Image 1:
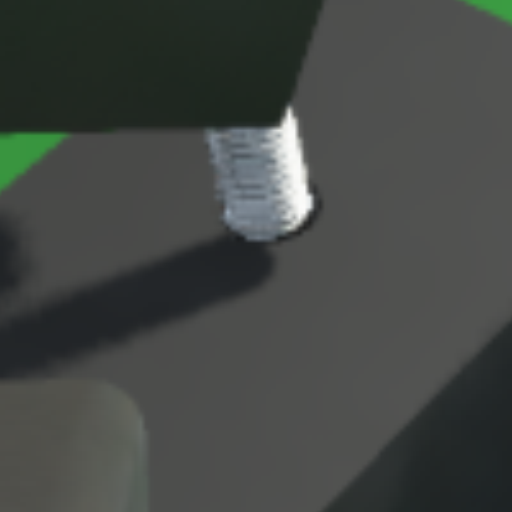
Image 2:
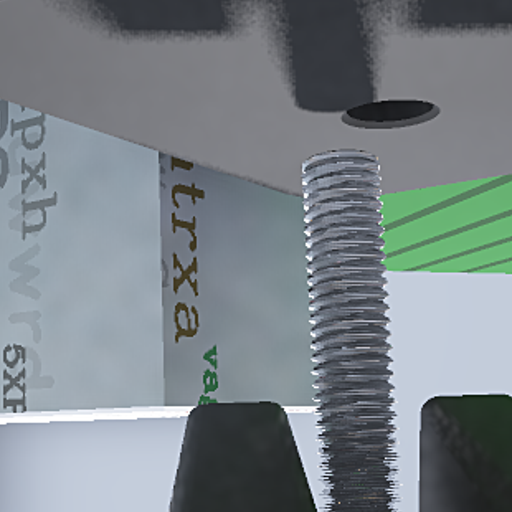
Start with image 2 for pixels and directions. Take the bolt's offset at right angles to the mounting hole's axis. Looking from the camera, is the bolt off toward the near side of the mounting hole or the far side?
Near side
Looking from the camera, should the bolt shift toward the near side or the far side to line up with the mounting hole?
Far side
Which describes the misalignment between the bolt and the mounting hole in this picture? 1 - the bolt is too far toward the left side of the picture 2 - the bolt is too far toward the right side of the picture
1
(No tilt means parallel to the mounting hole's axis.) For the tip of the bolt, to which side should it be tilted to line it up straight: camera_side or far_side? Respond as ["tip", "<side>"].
["tip", "camera_side"]
